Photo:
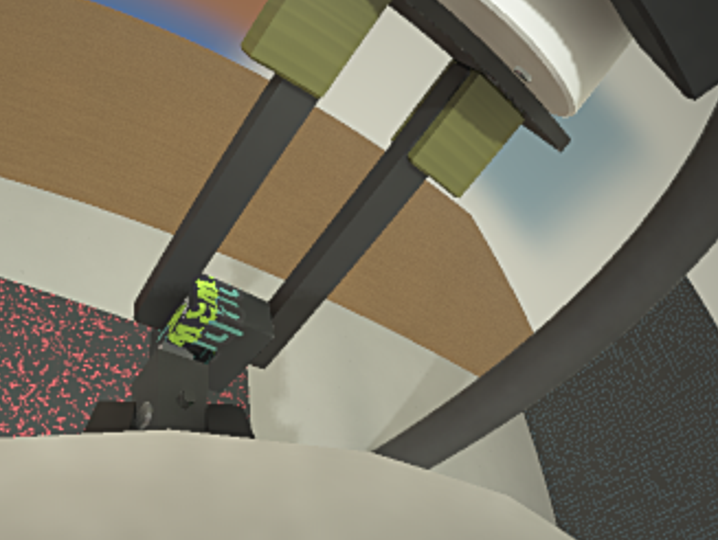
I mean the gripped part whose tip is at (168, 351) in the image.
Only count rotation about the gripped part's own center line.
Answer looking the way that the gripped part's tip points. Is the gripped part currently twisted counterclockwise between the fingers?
no

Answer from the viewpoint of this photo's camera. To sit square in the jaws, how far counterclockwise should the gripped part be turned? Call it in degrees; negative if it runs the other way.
+26.3

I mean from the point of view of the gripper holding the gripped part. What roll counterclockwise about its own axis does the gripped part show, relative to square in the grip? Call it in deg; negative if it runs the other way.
-26.3

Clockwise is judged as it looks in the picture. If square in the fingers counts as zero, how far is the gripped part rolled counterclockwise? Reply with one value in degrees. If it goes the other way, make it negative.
-26.3
